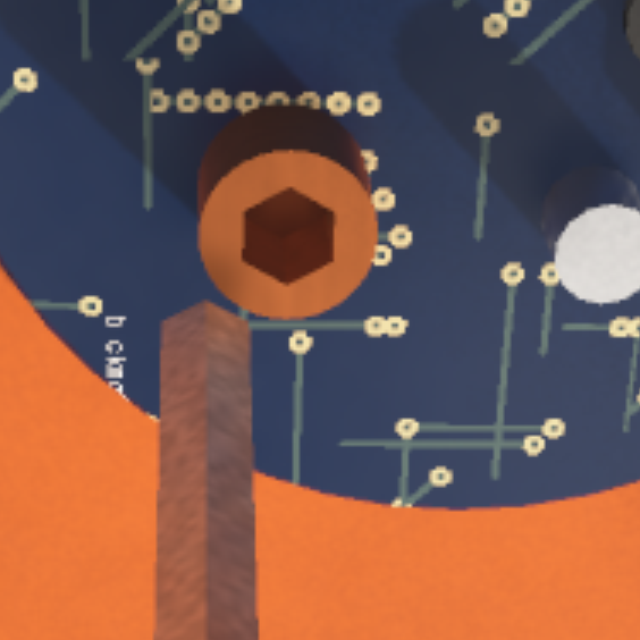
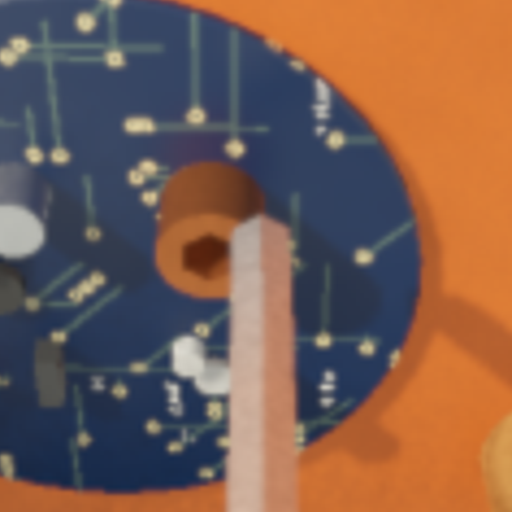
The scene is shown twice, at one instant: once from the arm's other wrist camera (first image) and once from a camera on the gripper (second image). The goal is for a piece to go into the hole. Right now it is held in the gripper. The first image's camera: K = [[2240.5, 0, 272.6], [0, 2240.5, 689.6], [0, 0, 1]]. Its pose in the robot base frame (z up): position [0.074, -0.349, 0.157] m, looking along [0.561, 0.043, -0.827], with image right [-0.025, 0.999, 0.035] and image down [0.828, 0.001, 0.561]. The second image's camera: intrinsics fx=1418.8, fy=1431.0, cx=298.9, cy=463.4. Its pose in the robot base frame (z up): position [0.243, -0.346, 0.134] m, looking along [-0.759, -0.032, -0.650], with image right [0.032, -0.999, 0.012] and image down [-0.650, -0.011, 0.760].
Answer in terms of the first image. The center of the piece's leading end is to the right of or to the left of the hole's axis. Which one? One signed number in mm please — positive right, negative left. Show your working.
Tip at [205, 340], hole at [288, 236]
Gap along the axis ≈ 3.9 mm
Pushed straight in, it lands at [204, 316]
Its miss has a component of 88.3 px left
Scale that way ≈ 14.36 px/mm
Offset = 88.3 / 14.36 = 6.1 mm
=> -6.1
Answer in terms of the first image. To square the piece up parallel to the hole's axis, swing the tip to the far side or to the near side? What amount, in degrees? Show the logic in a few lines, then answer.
If it were straight, the piece would be seen about 25° from end-on
It's seen about 33° from end-on
Its rear end leans 33 - 25 = 8° to the far side, so its tip points to the near side
=> Far side, 8 deg
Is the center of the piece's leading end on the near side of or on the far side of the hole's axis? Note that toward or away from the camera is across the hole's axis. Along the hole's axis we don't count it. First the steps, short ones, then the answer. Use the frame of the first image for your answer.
The first image: tip at [205, 340], hole at [288, 236]
The second image: tip at [261, 240], hole at [210, 257]
Let g be the gap along the axis, d the offset away from the first image's camera, and s the offset to the right in the first image
s ≈ -6.1 mm
In the first image it looks 6.3 mm out along the axis: 0.39 g + 0.92 d + 0.05 s = 6.3
In the second image it looks -2.1 mm out along the axis: 0.66 g - 0.75 d + 0.09 s = -2.1
Solving: g = 3.9 mm, d = 5.5 mm
=> Far side
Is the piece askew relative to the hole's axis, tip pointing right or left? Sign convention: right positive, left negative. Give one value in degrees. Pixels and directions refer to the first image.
1
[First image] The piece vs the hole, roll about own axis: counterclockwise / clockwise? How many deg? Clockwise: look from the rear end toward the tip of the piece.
Counterclockwise, 1 deg
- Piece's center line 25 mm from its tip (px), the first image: [206, 567]
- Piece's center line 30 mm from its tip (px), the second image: [262, 419]
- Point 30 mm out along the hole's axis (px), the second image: [201, 459]
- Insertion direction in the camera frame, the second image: [-0.01, -0.76, 0.65]
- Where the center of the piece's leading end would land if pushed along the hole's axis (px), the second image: [261, 216]
